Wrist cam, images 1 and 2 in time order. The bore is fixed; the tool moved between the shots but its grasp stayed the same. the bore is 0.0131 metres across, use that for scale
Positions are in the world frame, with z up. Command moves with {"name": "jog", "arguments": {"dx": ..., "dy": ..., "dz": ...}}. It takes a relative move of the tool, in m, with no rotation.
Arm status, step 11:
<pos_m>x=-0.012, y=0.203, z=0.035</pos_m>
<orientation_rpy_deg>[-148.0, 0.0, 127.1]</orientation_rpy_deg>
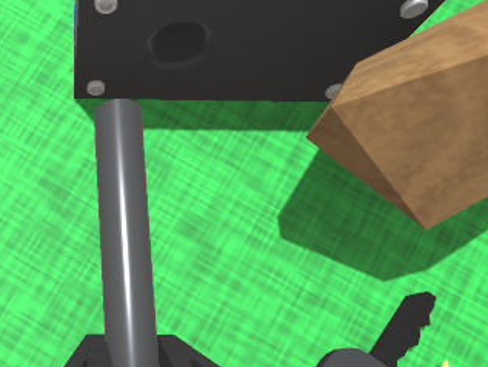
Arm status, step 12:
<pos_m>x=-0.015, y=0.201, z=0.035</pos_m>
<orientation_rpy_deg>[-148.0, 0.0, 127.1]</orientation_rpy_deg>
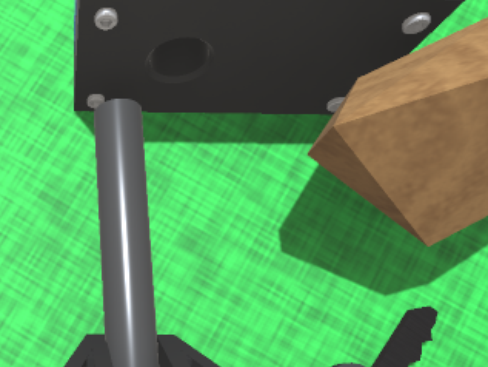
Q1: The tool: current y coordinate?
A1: 0.201 m

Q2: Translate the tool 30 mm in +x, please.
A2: {"name": "jog", "arguments": {"dx": 0.030, "dy": 0.000, "dz": 0.000}}

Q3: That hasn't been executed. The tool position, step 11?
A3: x=-0.012, y=0.203, z=0.035
